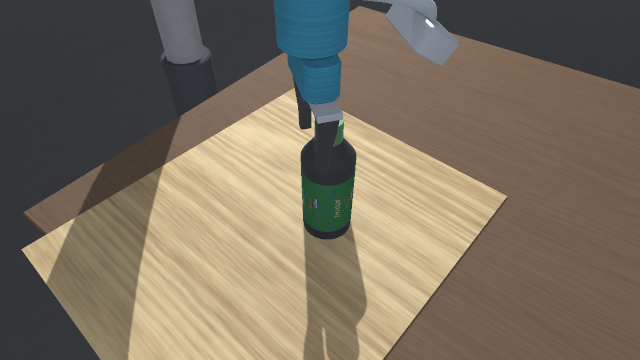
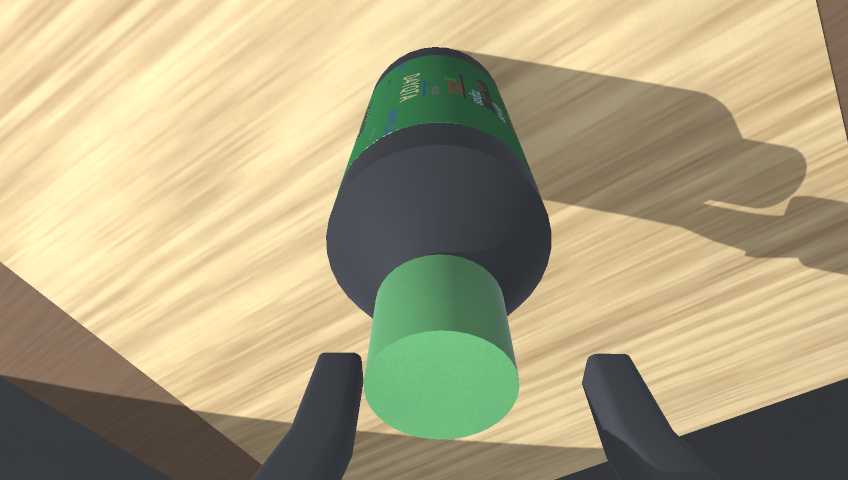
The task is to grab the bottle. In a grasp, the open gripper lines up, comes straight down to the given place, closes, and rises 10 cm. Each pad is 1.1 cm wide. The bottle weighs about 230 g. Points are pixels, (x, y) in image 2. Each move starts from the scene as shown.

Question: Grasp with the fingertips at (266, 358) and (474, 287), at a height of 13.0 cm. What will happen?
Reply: A finger hits the bottle on the way in.

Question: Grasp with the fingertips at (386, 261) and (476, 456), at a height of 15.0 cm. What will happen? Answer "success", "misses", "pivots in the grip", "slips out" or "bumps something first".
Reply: success

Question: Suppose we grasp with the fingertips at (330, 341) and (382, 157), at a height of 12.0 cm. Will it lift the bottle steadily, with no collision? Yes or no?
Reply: No

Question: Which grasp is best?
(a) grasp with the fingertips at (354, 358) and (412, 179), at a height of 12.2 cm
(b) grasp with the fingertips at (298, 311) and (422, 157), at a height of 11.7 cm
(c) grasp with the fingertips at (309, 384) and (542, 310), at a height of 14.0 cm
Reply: (c)

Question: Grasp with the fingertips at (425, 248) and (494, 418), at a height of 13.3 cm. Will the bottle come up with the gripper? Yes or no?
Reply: Yes

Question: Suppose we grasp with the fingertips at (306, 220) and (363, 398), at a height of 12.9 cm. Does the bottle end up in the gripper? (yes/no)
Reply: no
